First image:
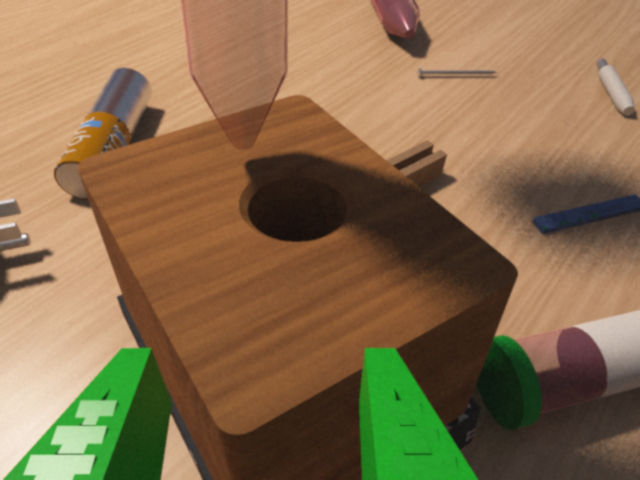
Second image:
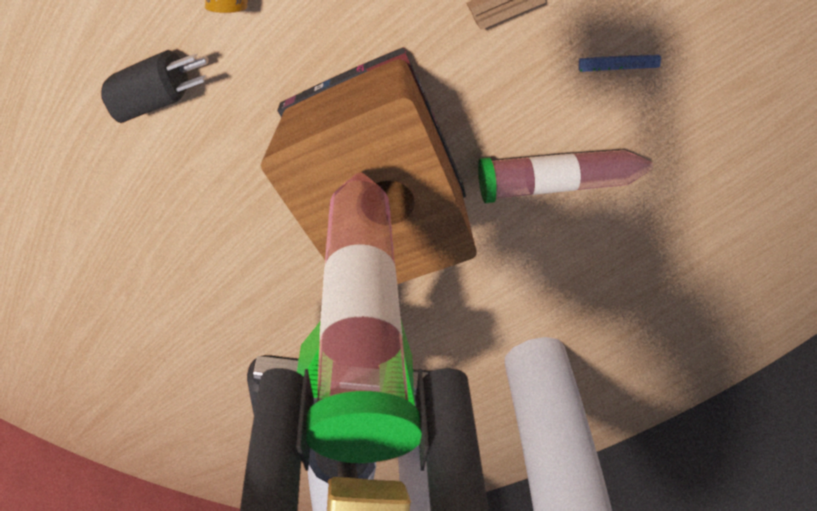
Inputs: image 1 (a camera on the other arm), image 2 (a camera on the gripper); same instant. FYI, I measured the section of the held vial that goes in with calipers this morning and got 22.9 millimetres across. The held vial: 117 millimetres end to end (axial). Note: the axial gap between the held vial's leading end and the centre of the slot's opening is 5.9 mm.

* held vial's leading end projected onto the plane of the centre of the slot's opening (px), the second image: (360, 171)
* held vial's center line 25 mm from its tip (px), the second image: (359, 212)

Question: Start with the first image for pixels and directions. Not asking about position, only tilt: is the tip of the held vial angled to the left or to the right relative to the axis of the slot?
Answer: left
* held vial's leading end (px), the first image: (242, 143)
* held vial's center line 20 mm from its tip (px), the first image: (239, 71)

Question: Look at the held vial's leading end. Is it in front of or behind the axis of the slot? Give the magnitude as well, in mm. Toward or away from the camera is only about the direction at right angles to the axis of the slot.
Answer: 17.8 mm behind

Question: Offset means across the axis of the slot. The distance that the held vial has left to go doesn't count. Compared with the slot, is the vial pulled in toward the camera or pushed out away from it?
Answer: Pushed out
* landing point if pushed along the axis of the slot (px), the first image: (244, 161)
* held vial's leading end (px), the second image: (359, 178)
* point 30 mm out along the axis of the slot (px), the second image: (388, 248)
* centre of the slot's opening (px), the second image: (387, 206)
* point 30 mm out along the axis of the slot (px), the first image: (295, 91)
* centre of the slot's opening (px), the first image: (297, 201)
